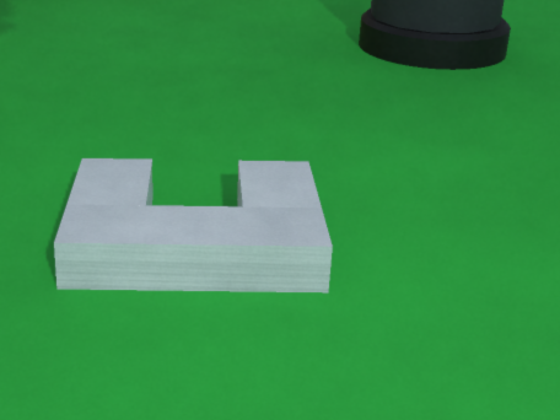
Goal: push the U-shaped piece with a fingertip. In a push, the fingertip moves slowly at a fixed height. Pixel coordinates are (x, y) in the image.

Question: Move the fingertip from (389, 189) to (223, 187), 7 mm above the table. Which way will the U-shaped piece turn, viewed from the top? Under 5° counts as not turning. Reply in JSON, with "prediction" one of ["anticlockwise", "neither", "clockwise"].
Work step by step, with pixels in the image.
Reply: In the image, it goes mostly left.
The center of mass is at (194, 224).
The push's line passes above the center of mass.
Pushing left, above the center of mass, turns it counterclockwise.
Answer: {"prediction": "anticlockwise"}
